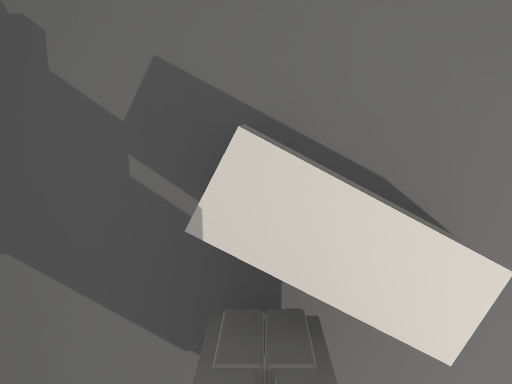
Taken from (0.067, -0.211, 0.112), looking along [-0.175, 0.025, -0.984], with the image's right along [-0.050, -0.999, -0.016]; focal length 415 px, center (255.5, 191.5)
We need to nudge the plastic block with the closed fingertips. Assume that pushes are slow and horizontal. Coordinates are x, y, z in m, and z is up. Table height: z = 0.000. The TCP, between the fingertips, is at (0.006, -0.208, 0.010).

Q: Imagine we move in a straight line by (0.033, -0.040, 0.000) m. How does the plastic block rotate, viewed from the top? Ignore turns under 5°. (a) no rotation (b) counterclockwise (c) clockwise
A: b

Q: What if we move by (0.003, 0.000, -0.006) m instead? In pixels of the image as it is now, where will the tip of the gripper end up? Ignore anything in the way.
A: (262, 330)
